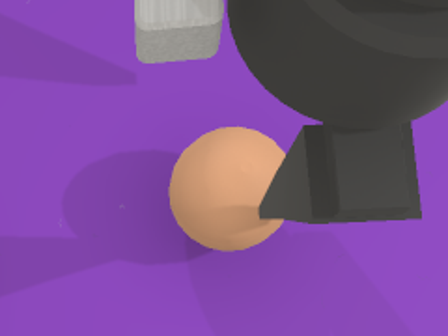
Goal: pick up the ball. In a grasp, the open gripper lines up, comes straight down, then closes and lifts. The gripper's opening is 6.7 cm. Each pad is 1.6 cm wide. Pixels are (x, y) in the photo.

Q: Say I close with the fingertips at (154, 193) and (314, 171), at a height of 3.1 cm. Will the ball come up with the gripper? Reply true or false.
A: true
